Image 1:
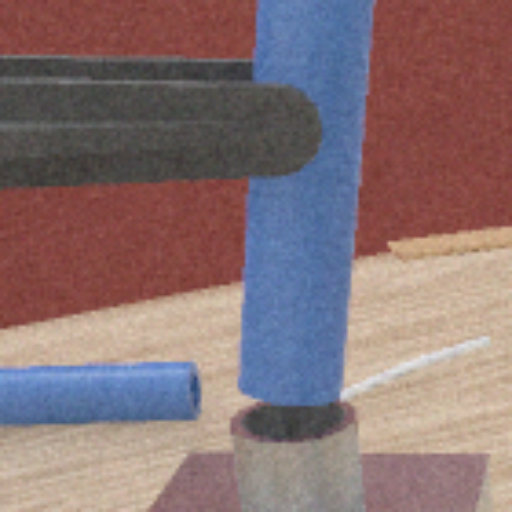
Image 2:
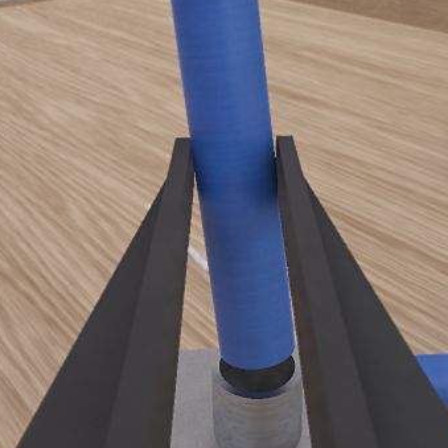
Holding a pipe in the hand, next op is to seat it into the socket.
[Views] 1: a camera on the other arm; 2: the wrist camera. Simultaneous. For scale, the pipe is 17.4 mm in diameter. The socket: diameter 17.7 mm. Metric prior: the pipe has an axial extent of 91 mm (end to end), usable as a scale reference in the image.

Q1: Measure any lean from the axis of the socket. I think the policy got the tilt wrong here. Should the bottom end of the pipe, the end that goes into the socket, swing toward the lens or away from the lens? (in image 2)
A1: away
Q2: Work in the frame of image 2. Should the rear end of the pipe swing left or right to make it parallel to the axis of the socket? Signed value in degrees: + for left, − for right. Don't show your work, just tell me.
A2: -6
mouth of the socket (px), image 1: (293, 418)
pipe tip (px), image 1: (290, 389)
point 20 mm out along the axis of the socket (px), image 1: (281, 304)
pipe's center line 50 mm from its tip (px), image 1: (310, 77)
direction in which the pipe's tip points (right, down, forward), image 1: [-0.11, 0.91, 0.40]
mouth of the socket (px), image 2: (257, 364)
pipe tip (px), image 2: (257, 346)
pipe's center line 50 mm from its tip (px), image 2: (231, 137)
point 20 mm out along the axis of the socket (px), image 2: (256, 293)
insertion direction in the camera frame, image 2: [0.02, 0.92, 0.39]
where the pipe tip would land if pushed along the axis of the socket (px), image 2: (257, 364)
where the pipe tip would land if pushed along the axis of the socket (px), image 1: (293, 418)
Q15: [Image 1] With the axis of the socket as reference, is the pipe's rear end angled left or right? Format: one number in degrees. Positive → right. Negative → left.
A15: 9
